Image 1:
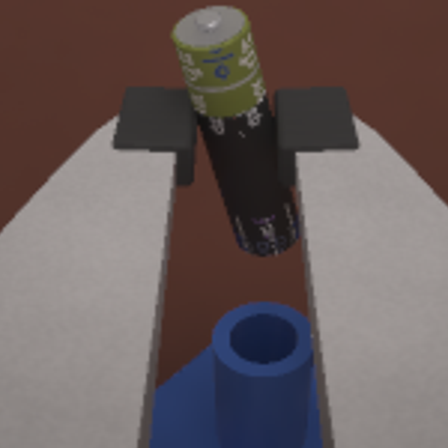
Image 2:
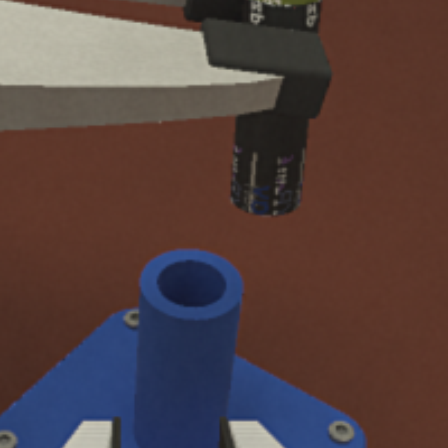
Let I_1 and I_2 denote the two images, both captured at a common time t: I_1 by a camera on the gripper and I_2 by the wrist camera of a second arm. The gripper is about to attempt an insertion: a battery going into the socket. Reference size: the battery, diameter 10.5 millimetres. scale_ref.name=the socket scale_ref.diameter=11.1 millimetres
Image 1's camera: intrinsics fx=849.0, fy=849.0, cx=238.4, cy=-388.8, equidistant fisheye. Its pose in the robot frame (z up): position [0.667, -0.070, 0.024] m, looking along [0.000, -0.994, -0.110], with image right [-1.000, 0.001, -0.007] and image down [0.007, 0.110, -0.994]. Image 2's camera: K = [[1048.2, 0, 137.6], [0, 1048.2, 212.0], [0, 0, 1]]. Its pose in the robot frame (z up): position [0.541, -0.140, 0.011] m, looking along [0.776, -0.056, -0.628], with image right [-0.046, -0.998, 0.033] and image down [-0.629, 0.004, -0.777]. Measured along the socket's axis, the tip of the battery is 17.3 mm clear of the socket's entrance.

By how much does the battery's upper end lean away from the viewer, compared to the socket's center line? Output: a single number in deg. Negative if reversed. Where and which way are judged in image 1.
-1

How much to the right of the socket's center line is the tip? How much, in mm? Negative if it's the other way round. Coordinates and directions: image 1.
0

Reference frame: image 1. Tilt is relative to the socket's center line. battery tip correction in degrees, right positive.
-11

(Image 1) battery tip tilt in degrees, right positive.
11

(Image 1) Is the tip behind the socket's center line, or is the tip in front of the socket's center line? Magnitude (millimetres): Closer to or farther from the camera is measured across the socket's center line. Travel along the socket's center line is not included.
10 mm behind

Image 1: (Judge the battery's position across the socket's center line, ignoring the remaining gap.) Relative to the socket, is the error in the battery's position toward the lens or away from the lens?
Away from the lens

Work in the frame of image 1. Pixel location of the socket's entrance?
[263, 338]

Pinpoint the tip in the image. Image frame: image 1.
[268, 234]

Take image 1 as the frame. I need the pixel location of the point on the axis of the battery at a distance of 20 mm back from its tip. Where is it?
[244, 150]

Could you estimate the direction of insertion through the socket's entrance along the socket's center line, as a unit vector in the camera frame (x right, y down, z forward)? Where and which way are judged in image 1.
[0.01, 0.99, 0.11]

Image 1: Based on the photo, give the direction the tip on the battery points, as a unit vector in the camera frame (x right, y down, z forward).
[0.20, 0.97, 0.11]

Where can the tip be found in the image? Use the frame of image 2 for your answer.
[265, 201]

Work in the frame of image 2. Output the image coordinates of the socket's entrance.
[191, 283]

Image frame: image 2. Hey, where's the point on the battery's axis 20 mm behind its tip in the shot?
[276, 75]

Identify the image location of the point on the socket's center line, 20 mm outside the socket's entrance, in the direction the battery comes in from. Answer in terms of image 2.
[200, 183]

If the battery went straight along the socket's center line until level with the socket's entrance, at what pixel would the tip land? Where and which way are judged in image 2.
[253, 286]

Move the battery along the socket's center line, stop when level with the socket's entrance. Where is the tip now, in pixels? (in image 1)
[267, 295]
